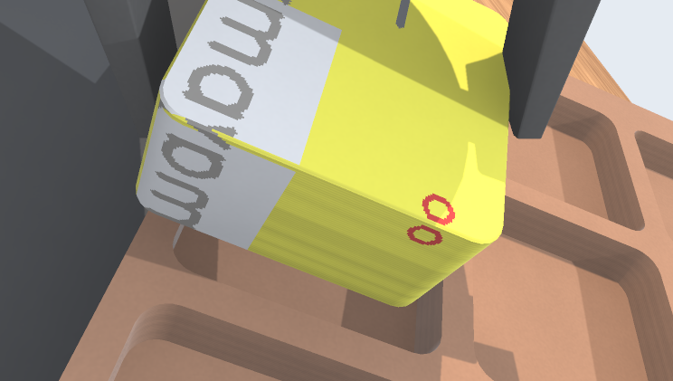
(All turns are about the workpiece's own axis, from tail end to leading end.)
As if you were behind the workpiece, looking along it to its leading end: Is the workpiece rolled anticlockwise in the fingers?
No
